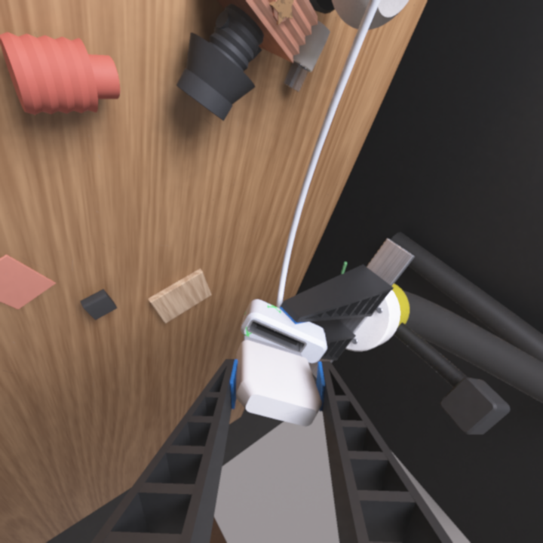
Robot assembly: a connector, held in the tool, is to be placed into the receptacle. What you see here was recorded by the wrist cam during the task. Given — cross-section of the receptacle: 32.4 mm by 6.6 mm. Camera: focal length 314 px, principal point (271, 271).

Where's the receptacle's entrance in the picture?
(276, 336)
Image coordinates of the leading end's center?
(271, 348)
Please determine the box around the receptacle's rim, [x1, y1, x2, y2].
[247, 320, 305, 351]
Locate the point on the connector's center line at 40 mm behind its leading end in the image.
(280, 405)
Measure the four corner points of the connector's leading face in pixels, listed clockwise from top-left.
(244, 335), (301, 352), (296, 361), (240, 344)
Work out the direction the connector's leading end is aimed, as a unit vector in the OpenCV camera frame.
[-0.09, -0.32, 0.94]
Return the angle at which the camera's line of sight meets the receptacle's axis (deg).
37 degrees
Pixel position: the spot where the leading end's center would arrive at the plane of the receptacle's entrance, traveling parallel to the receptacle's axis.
(272, 332)
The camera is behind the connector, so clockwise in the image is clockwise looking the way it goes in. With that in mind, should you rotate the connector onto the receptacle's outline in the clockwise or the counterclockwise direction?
Rotate it in the clockwise direction.
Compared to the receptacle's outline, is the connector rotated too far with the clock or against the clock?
against
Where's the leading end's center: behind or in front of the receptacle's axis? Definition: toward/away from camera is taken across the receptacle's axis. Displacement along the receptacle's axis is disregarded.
In front
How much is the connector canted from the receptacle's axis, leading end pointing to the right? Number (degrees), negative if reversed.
-8
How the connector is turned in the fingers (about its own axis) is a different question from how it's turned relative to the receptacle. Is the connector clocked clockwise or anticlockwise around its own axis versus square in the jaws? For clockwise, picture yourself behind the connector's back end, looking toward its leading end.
Clockwise
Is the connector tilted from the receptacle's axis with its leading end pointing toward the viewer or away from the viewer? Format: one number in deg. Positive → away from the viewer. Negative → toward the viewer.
7
